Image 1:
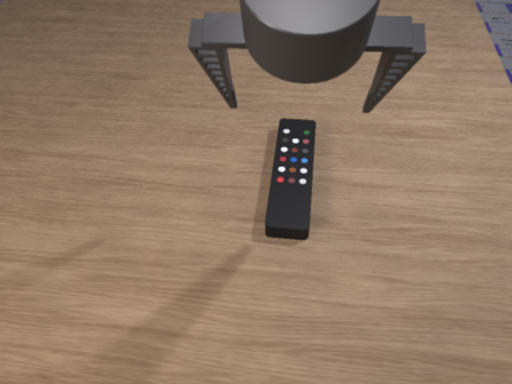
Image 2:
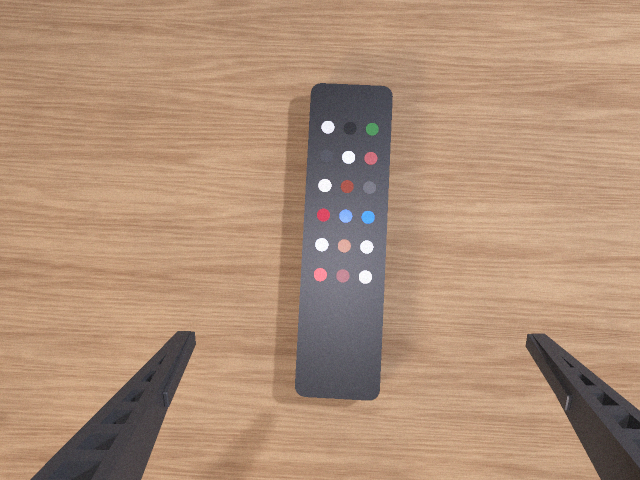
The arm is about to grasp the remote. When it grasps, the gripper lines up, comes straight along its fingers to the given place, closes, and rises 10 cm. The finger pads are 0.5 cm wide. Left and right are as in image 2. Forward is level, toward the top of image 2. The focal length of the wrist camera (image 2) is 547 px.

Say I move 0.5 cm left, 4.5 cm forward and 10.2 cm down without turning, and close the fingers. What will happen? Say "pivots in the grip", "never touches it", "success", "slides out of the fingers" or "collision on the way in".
never touches it

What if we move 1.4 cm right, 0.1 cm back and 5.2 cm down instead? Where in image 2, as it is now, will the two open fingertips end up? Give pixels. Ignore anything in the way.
(258, 325) and (515, 327)

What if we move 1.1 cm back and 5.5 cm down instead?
(226, 351) and (479, 352)

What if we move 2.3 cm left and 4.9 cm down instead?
(169, 324) and (427, 326)

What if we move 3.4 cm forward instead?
(197, 234) and (523, 235)

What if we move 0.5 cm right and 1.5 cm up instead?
(198, 343) and (560, 345)

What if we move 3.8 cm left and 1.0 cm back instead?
(80, 369) and (409, 371)

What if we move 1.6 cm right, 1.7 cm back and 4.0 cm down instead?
(261, 369) and (533, 371)

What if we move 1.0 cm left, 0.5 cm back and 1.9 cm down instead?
(181, 345) and (478, 347)
